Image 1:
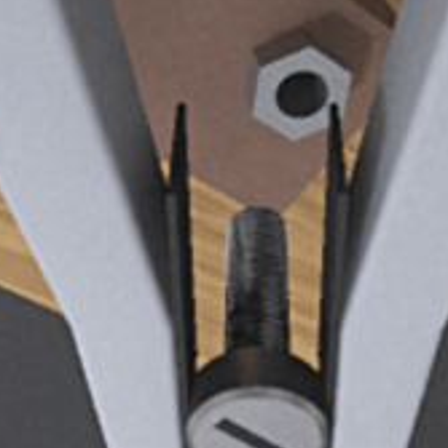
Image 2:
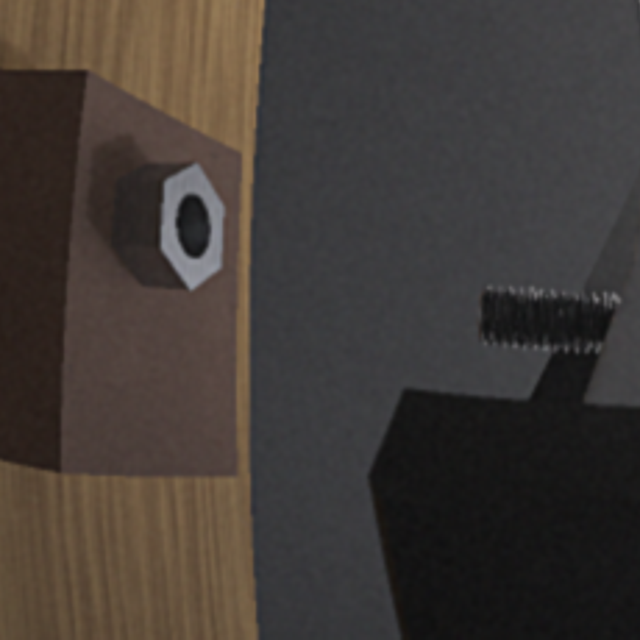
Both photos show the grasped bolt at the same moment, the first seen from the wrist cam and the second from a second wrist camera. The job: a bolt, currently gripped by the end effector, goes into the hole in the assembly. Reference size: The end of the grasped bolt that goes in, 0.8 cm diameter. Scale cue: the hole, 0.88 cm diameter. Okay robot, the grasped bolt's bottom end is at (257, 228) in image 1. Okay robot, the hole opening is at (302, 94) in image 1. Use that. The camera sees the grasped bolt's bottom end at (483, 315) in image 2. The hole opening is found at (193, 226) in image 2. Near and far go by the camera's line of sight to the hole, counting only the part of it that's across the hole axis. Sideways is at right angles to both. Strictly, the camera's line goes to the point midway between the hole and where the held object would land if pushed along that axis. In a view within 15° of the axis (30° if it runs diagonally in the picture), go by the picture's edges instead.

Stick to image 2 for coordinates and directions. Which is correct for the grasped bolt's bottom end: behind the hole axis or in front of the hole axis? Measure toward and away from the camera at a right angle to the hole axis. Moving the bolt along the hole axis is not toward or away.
Behind
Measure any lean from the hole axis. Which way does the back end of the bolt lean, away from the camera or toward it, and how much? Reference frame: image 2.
Away from the camera, 7 degrees.
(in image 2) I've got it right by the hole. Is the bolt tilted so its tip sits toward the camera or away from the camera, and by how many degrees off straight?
Tip toward the camera, 7°
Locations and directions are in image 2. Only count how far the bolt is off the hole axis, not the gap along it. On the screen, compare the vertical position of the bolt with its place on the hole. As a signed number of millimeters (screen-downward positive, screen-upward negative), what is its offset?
+11.4 mm
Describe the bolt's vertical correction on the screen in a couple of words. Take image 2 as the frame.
Move it up
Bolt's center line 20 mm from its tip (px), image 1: (257, 328)
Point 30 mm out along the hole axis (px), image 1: (345, 192)
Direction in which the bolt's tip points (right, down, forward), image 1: [0.00, -0.73, 0.68]
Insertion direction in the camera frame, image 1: [-0.17, -0.69, 0.70]
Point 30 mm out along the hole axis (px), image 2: (407, 226)
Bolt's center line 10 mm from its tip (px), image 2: (564, 321)
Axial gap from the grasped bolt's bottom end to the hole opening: 36.4 mm
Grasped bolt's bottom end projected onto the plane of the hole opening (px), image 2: (224, 311)
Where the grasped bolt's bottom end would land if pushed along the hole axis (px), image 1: (218, 102)
